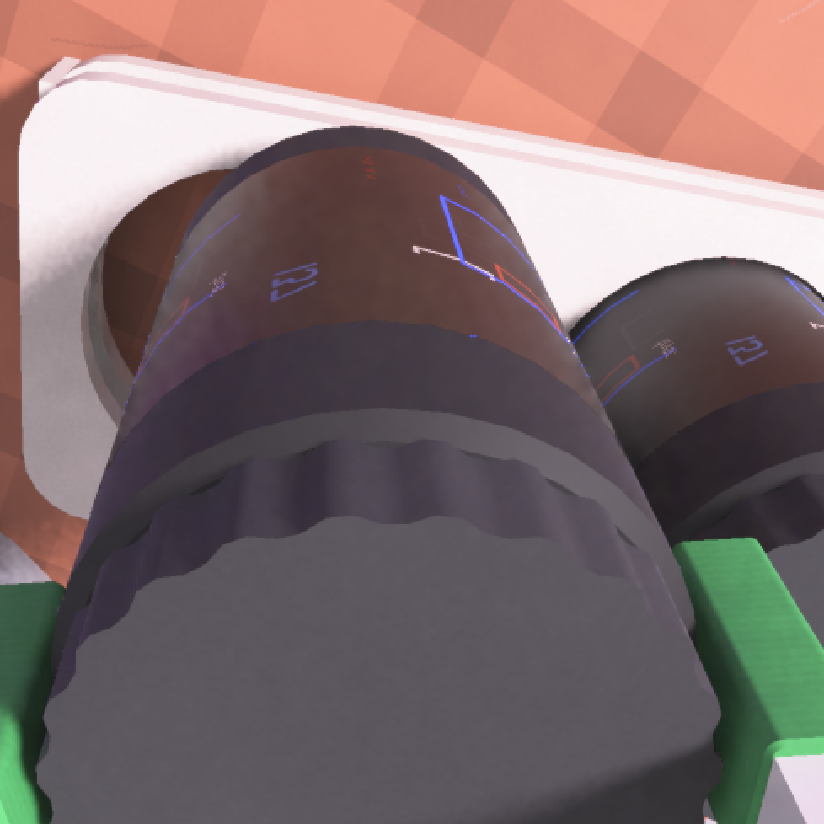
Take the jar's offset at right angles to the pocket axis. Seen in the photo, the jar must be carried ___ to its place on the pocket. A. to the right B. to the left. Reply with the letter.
B

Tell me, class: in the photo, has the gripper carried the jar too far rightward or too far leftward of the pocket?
It has carried it too far rightward.

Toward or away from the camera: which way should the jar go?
Away from the camera

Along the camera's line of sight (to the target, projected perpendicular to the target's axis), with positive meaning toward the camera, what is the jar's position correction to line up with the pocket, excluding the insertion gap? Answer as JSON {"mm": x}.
{"mm": -11.9}
